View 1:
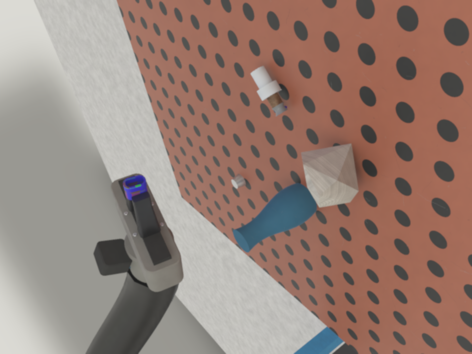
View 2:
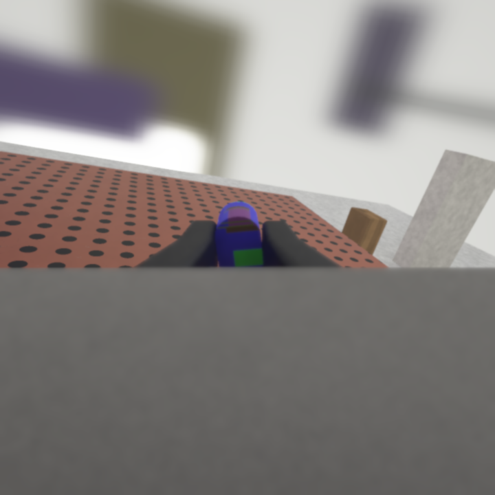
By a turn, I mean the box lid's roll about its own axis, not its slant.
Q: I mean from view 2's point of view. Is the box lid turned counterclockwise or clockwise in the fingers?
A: counterclockwise

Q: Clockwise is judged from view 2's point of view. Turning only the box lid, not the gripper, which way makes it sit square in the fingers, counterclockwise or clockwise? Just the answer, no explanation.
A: clockwise

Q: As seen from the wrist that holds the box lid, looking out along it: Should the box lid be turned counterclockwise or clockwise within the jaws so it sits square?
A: clockwise
